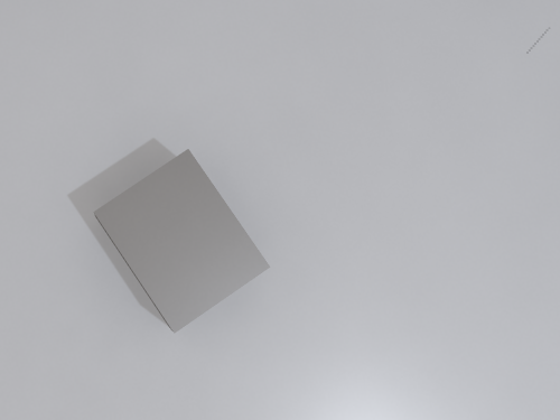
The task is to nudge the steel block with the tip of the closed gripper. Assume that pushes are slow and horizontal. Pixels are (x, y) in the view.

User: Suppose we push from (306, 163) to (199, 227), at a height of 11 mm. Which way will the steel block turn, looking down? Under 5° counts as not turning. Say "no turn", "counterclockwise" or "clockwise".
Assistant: no turn
